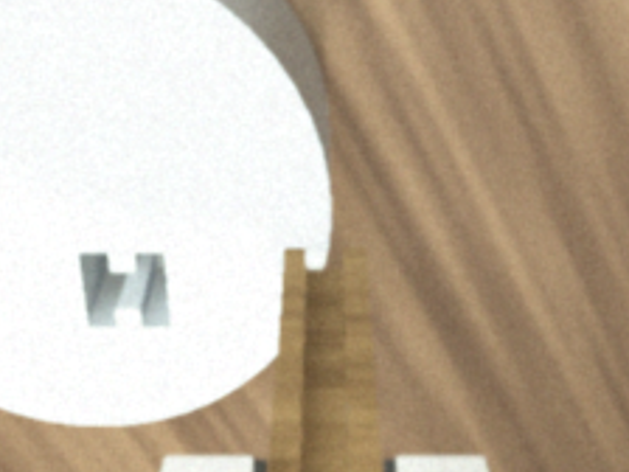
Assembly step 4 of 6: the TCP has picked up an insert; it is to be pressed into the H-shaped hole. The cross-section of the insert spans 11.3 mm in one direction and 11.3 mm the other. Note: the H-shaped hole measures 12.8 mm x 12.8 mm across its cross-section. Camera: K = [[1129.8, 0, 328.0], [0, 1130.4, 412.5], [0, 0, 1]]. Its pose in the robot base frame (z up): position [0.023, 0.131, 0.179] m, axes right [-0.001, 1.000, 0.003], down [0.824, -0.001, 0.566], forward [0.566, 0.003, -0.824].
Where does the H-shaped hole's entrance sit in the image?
(125, 291)
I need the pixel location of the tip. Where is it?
(324, 281)
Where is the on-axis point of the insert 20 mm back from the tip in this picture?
(324, 357)
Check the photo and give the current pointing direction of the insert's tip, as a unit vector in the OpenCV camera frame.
[0.00, -0.57, 0.82]
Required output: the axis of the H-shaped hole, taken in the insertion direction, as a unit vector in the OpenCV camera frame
[0.00, -0.57, 0.82]
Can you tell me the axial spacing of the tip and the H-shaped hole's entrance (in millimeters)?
6.9
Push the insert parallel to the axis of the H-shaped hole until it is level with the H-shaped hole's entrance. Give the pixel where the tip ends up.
(324, 259)
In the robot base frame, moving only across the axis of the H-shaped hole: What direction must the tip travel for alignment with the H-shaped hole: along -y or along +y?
-y
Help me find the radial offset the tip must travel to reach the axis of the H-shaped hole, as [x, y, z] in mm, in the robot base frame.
[5.1, -29.2, 0.0]
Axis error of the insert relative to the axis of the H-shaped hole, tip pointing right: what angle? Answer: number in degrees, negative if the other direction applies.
0
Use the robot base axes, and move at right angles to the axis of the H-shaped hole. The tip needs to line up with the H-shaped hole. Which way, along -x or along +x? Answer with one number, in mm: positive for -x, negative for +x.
-5.1
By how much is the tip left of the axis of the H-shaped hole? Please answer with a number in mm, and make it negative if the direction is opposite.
-27.8
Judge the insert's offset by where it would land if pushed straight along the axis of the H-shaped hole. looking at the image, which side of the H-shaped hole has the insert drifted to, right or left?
right
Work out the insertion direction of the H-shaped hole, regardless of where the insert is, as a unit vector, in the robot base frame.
[0.00, 0.00, -1.00]
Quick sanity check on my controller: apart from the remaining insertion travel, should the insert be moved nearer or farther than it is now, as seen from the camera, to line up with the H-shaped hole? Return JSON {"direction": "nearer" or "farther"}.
{"direction": "farther"}
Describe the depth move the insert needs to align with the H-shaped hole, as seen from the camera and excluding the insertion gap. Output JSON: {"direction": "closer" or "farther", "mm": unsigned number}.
{"direction": "farther", "mm": 10.6}
